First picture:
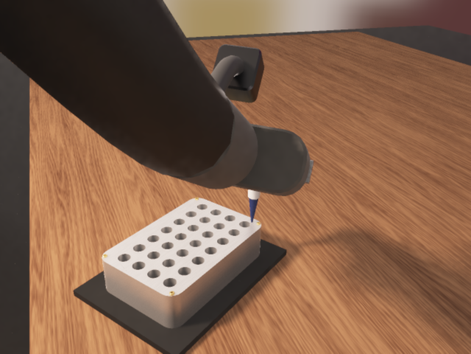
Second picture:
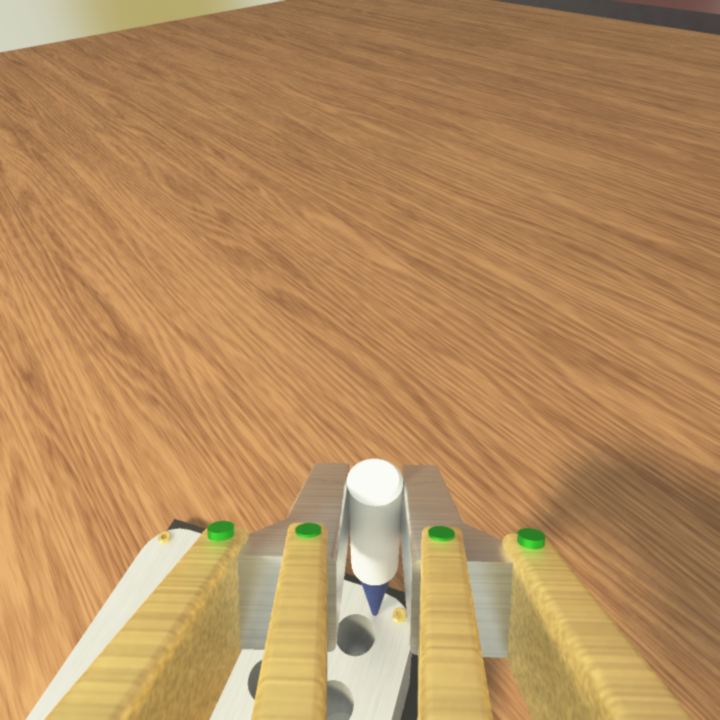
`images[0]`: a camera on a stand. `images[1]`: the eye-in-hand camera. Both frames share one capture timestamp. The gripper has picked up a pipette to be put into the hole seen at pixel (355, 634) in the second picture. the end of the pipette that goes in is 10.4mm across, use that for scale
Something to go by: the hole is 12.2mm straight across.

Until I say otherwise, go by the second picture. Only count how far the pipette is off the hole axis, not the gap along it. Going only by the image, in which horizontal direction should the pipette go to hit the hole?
Leftward
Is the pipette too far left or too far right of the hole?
right
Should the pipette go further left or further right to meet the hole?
left
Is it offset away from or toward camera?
Away
